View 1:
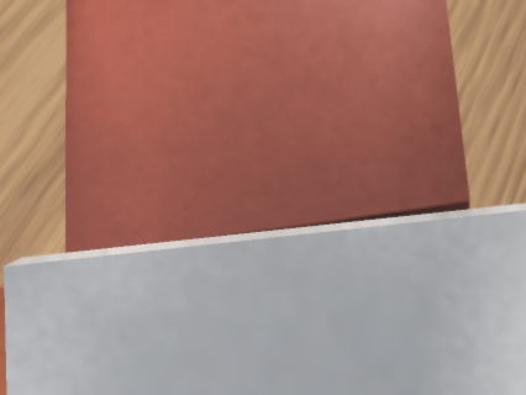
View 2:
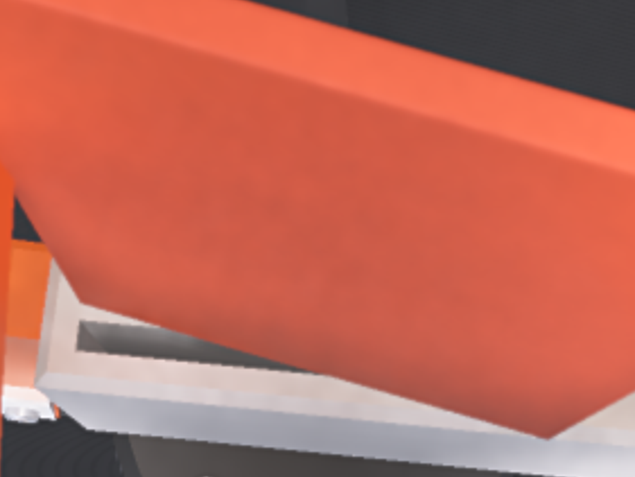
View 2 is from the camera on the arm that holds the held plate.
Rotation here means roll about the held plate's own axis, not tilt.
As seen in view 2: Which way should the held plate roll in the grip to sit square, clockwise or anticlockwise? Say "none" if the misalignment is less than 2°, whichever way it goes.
anticlockwise

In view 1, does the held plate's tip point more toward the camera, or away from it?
toward

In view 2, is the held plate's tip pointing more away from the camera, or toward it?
away

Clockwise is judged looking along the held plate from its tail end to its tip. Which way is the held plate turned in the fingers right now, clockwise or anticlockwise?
clockwise

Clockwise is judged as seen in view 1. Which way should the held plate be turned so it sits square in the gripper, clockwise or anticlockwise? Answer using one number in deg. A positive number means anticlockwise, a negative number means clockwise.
-15.2
